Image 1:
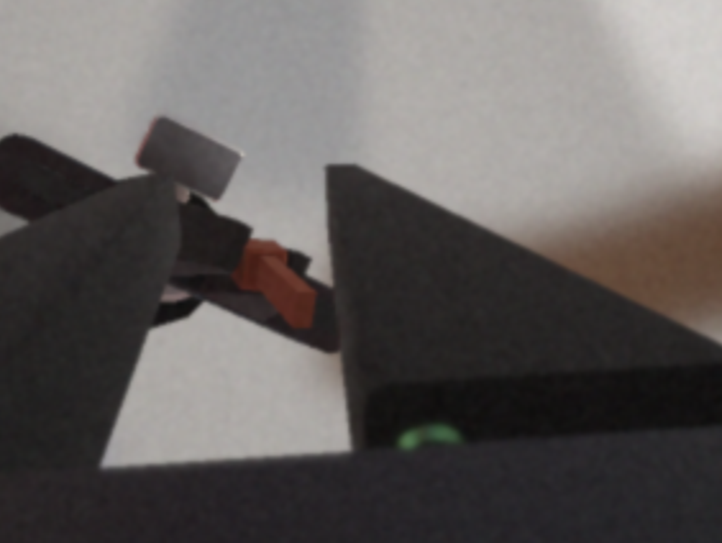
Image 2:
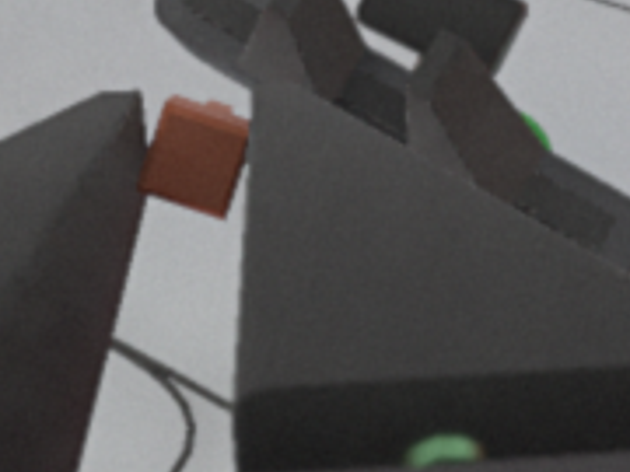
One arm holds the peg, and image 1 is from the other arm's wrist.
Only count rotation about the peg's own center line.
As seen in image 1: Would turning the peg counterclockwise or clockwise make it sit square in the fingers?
Clockwise
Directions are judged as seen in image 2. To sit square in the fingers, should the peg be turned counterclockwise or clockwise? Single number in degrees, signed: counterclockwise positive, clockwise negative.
22.1
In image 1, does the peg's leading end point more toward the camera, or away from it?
Toward
